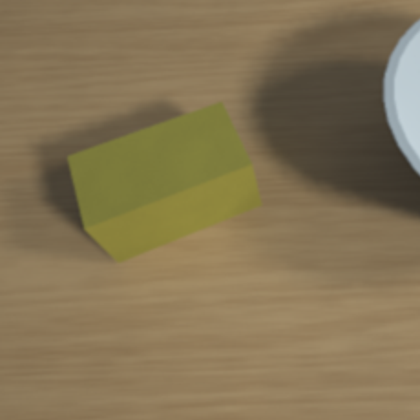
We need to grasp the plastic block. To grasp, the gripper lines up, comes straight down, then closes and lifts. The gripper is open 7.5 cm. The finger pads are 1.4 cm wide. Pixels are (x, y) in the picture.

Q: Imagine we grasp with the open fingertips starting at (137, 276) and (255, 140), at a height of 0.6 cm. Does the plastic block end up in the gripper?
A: No
